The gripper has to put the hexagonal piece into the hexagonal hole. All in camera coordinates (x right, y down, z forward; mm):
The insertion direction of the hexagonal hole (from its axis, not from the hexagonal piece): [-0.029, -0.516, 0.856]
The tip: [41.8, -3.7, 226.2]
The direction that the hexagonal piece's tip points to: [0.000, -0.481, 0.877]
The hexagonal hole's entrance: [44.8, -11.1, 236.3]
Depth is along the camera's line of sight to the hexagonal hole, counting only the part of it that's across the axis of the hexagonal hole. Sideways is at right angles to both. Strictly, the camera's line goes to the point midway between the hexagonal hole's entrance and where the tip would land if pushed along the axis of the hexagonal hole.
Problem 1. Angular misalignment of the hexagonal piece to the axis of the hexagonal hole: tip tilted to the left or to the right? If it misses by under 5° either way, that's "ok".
ok

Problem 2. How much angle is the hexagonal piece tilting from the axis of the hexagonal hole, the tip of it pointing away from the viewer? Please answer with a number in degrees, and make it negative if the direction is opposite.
2.8

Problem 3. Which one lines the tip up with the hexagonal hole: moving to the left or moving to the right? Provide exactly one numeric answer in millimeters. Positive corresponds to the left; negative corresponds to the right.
-3
